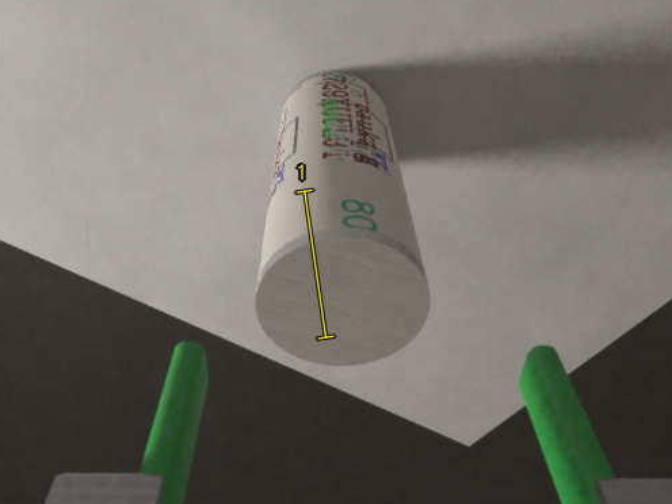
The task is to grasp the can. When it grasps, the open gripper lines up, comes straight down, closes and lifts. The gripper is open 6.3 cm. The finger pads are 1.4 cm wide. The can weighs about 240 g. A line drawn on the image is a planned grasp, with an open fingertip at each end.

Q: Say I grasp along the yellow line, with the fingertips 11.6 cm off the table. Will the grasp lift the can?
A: Yes.
